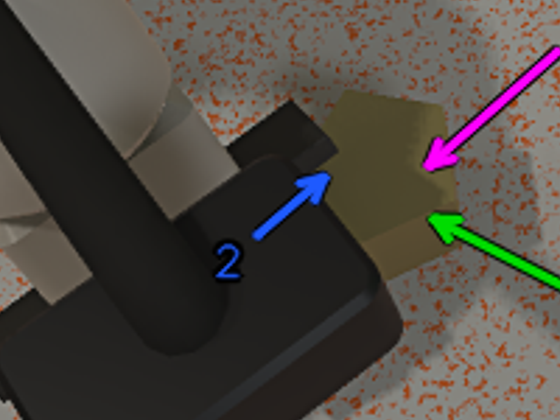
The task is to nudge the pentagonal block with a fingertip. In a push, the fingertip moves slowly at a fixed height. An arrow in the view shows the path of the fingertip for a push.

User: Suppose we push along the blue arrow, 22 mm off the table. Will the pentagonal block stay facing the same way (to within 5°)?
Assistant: No
